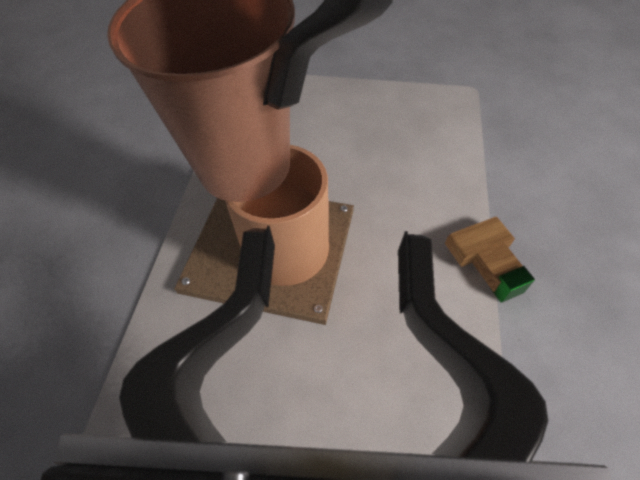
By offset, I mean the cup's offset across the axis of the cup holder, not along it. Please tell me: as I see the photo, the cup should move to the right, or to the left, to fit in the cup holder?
To the right

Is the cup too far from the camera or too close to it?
Too far from the camera, by 7.0 mm.
